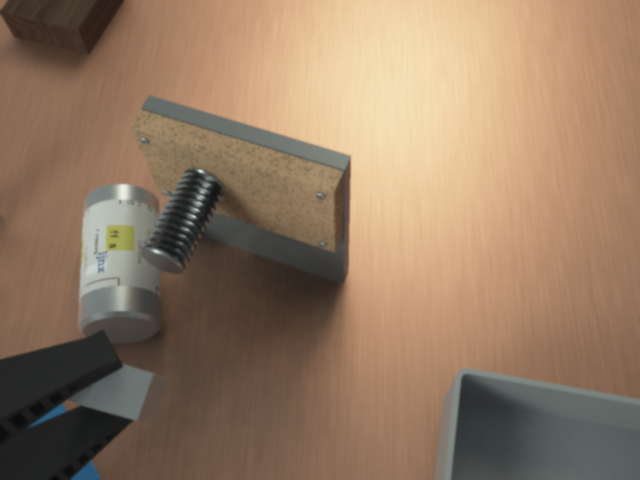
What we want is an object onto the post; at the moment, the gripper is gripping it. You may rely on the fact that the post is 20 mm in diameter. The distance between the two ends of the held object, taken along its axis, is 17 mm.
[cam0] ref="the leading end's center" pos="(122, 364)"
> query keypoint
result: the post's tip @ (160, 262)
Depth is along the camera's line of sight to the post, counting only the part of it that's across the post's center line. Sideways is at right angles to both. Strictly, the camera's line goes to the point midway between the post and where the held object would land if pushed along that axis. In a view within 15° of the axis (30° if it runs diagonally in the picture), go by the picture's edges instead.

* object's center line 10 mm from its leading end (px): (113, 390)
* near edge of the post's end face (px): (164, 255)
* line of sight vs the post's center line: 72°
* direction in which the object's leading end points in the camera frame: [0.28, -0.92, 0.26]
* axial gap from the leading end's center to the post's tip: 43.2 mm
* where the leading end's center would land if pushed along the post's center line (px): (175, 266)
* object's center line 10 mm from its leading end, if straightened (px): (109, 389)

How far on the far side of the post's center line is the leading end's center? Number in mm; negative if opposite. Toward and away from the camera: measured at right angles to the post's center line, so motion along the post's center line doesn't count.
-3.1

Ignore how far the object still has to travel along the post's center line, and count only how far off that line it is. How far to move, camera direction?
3.1 mm away from the camera.

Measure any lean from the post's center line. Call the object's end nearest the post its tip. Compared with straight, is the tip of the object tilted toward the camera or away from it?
The tip is tilted 9° toward the camera.

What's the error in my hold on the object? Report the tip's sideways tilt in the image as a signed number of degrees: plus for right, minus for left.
-9°

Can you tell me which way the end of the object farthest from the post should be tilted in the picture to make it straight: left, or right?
Left
